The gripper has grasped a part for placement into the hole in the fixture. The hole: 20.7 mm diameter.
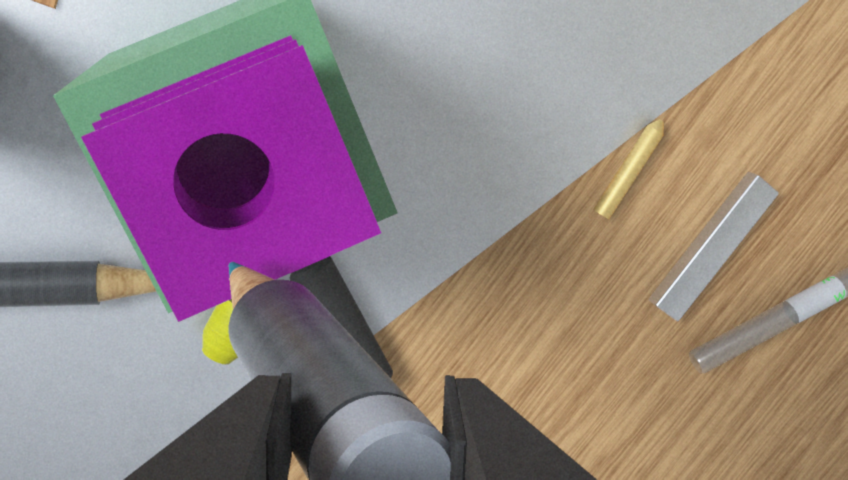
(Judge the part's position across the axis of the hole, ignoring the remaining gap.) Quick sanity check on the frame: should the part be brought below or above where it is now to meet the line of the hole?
Above

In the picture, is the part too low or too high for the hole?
It's too low in the picture.

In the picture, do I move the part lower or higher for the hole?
Move it higher in the picture.

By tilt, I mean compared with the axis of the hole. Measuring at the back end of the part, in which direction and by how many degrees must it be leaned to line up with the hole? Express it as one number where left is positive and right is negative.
+11°
